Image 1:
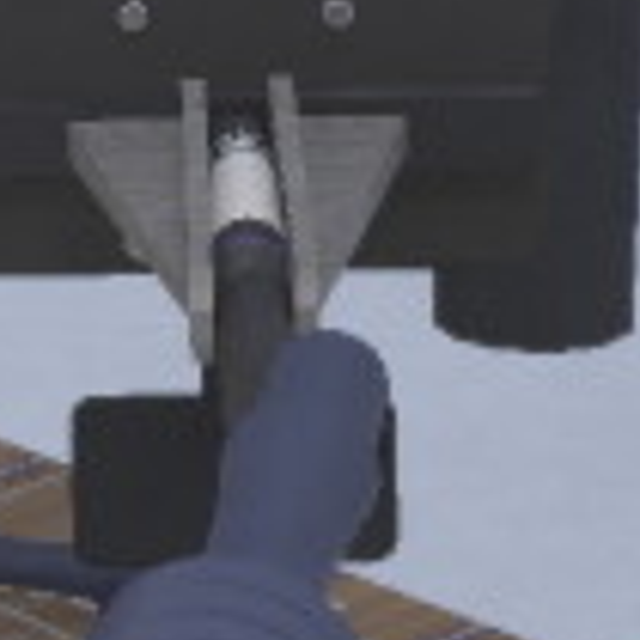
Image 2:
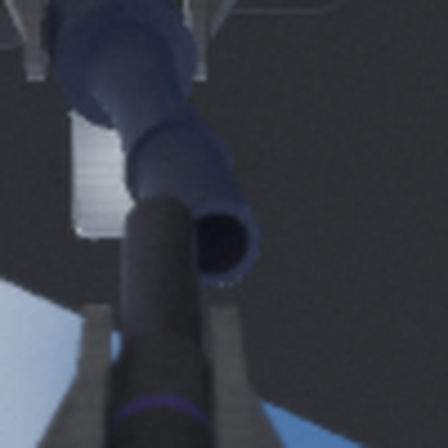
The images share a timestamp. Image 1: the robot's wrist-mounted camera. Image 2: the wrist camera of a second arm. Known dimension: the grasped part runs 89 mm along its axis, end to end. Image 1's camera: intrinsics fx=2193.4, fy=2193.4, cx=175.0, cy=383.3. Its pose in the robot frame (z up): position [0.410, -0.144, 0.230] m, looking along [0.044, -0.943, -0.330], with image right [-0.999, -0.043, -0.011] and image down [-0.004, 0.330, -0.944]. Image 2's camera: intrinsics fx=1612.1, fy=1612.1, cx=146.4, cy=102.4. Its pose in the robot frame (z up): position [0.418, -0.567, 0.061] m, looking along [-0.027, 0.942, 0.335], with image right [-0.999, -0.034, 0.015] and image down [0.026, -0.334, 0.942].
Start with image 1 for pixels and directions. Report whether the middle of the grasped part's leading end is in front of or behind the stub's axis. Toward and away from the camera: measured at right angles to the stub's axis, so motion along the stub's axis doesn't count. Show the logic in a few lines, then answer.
Leading end at (329, 384), stub at (262, 410)
Gap along the axis ≈ 6.5 mm
Pushed straight on, it lands at (326, 363)
Its miss has a component of 37.4 px toward the viewer
Scale that way ≈ 8.24 px/mm
Offset = 37.4 / 8.24 = 4.5 mm
Final answer: In front
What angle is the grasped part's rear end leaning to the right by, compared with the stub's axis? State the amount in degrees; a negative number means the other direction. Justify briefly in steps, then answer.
Leading end at (329, 384)
50 mm back along its center line: (260, 591)
If it were straight, that would be at (365, 581)
The difference has a component of 105.6 px to the left
At about 11.22 px/mm, that's 105.6 / 11.22 = 9.4 mm
Its rear end leans asin(9.4 / 50) = 11° that way, so its leading end points to the right
Final answer: -11
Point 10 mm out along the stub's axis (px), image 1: (265, 443)
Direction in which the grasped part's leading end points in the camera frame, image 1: [0.19, -0.37, 0.91]
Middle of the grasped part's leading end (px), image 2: (214, 244)
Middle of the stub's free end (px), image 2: (159, 227)
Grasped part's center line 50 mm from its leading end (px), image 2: (146, 103)
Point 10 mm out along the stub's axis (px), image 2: (159, 195)
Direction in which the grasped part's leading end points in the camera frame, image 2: [0.18, 0.37, -0.91]
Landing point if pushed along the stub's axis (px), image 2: (216, 266)
